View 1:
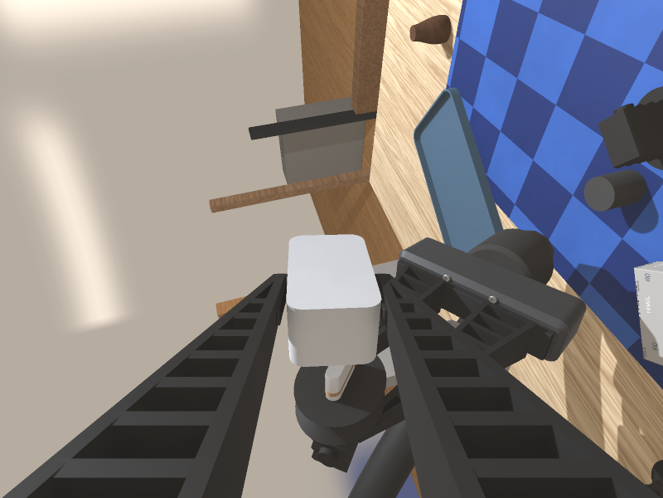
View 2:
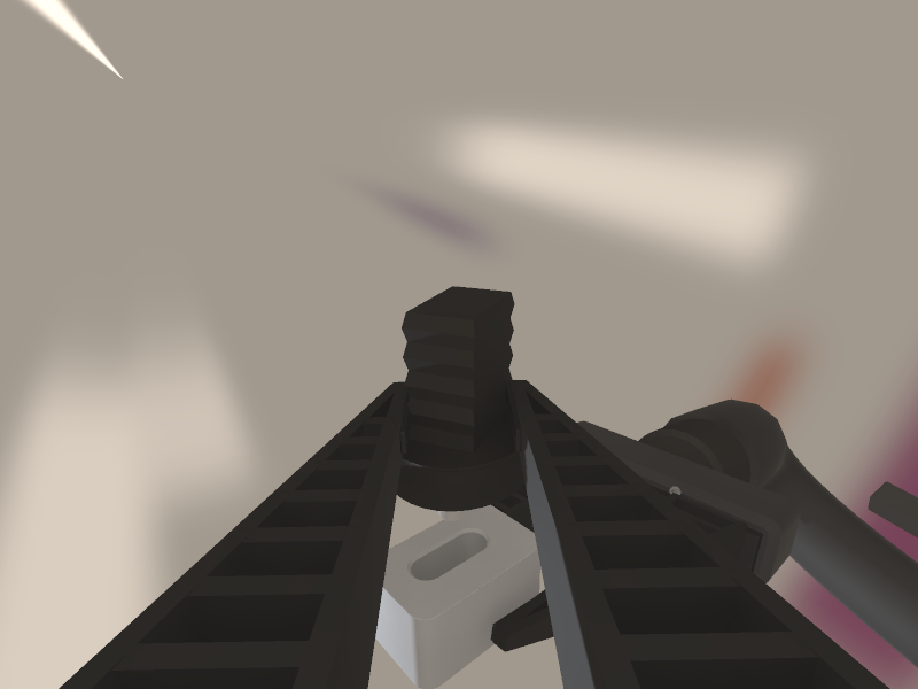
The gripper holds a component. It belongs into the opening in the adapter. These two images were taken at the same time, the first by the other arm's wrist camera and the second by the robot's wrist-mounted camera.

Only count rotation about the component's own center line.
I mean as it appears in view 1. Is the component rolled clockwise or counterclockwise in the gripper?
Counterclockwise
